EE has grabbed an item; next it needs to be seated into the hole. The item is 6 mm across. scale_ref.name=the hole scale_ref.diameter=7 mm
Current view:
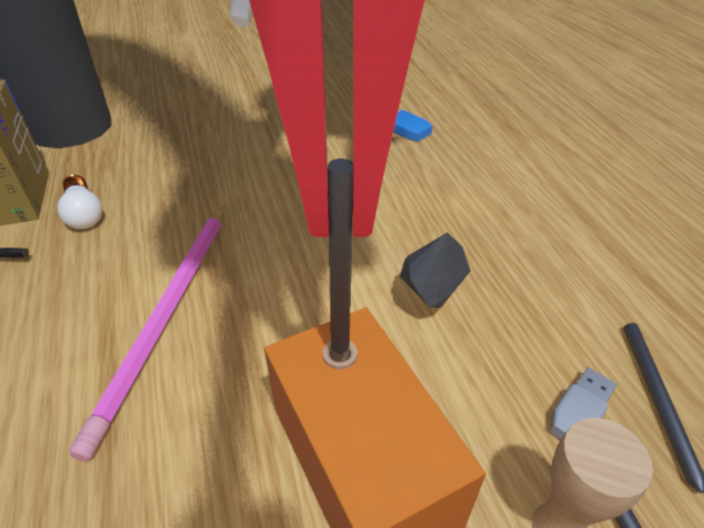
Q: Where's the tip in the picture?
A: (340, 352)
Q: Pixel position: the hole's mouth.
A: (340, 352)
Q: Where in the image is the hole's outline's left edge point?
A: (329, 352)
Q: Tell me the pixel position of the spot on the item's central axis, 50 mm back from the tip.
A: (340, 232)
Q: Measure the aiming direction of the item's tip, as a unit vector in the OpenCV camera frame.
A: [-0.02, 0.72, 0.69]
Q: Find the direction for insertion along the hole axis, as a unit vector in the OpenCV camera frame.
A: [0.00, 0.72, 0.69]
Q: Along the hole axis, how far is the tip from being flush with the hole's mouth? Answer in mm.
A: 0.2 mm
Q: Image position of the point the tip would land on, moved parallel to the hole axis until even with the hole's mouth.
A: (340, 352)
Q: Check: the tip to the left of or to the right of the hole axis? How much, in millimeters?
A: 0.0 mm
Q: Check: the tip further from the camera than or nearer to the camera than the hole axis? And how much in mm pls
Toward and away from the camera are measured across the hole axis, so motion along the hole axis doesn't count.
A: Nearer, 0.1 mm
